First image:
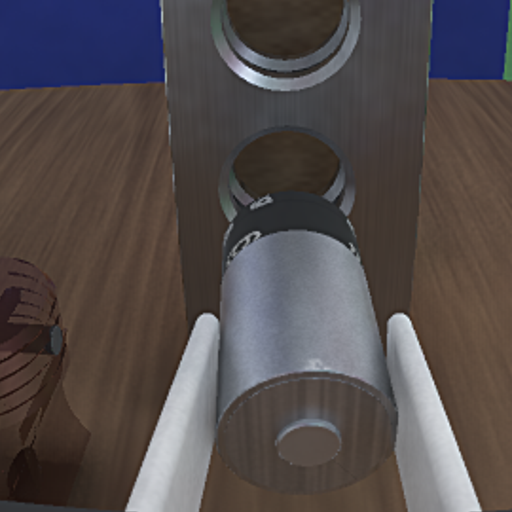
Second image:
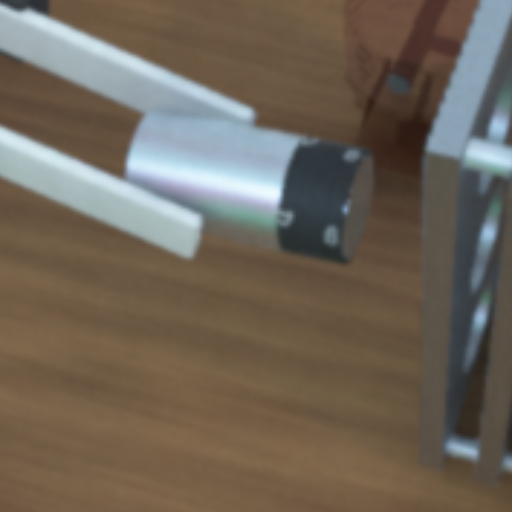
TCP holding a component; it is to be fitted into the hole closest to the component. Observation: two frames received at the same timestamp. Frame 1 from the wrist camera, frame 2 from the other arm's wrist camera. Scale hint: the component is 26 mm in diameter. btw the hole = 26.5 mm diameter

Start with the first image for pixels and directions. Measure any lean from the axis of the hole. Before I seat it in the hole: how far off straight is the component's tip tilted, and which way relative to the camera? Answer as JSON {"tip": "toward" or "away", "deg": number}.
{"tip": "toward", "deg": 2}
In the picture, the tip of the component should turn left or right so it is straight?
right
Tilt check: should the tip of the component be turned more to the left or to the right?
right
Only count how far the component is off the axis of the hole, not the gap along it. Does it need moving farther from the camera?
No.
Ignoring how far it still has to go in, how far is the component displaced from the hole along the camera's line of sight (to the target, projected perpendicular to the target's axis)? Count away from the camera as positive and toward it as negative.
+1.5 mm
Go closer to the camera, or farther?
Closer.
